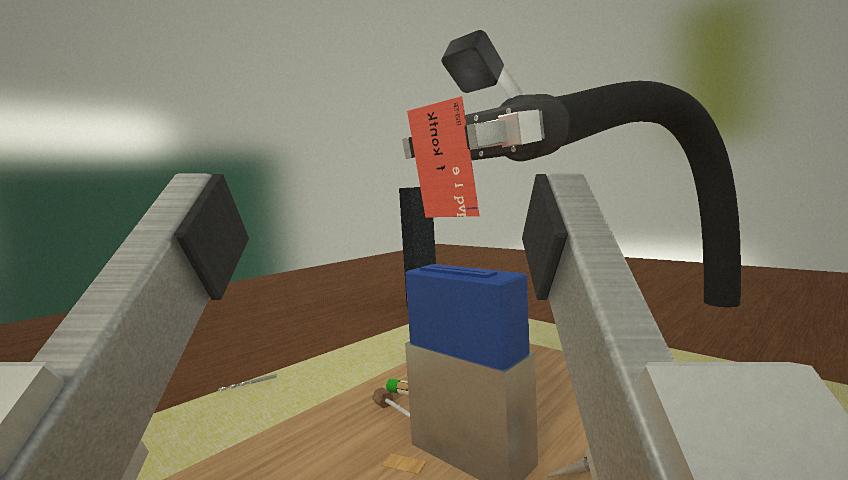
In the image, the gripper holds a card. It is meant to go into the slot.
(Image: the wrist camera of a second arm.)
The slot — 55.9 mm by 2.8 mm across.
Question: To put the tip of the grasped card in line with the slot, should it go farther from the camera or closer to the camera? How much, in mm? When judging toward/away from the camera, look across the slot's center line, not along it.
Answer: Can't tell exactly from this view: somewhere between 10.0 mm closer and 8.0 mm farther. I'd look again from closer, or from another side.
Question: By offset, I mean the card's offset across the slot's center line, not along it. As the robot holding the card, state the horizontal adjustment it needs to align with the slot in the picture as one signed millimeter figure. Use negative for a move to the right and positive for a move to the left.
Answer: -2.3 mm
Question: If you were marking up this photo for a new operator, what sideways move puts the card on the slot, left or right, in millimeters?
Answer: Right, 2.3 mm
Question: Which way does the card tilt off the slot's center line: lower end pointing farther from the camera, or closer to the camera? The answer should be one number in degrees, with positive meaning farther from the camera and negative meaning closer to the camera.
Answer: 6
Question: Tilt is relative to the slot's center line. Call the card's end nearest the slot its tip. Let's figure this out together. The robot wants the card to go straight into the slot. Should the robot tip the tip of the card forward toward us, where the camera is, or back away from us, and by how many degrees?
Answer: Forward toward us, 6 degrees.
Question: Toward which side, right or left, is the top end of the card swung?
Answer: left
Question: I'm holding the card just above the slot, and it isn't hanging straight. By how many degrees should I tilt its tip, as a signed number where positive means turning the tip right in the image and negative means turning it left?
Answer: -6°
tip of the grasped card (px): (451, 216)
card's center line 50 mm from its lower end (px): (440, 152)
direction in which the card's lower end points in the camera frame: [0.17, 0.96, 0.21]
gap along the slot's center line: 42.5 mm
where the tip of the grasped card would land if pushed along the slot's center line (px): (453, 270)
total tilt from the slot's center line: 9°
